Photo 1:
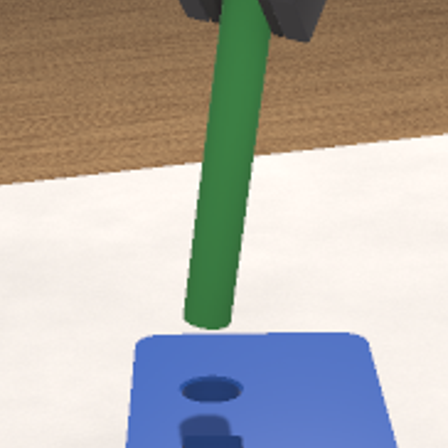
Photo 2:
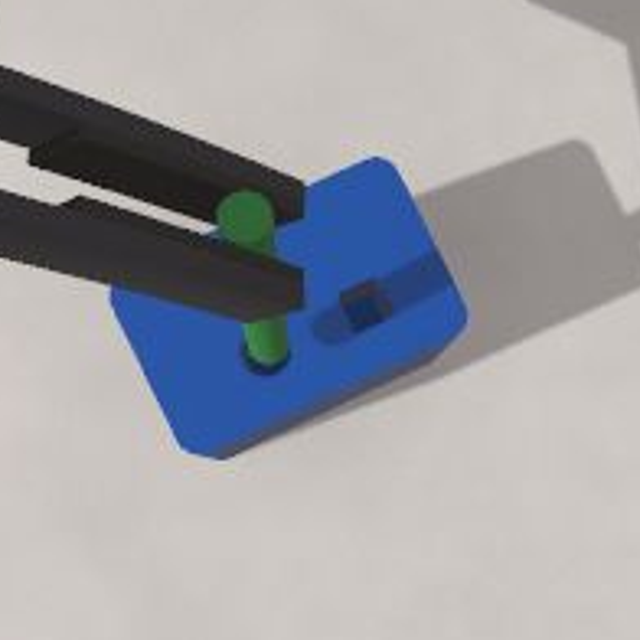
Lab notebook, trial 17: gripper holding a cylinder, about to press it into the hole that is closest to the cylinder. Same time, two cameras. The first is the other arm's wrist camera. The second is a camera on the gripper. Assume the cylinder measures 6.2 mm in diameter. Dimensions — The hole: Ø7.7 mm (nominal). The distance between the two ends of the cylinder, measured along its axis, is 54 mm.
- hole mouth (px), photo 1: (211, 389)
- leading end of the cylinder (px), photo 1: (206, 318)
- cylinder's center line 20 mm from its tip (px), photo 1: (225, 175)
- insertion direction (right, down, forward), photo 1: [0.07, 0.96, 0.28]
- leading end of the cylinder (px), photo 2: (269, 344)
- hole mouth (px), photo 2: (266, 351)
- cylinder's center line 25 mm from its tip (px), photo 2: (259, 295)
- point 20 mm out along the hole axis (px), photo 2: (260, 337)
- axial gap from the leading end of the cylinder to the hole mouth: 10.3 mm
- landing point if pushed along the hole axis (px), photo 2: (271, 351)
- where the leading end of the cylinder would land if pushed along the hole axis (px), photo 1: (209, 391)
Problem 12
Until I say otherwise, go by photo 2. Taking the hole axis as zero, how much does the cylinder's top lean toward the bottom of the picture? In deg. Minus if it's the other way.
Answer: -9.0
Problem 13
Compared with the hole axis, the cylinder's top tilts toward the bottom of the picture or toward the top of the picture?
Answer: up
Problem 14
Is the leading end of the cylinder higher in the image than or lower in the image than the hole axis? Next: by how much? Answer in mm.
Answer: 0.0 mm
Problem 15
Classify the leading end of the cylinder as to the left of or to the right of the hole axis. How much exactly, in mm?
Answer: 0.8 mm right
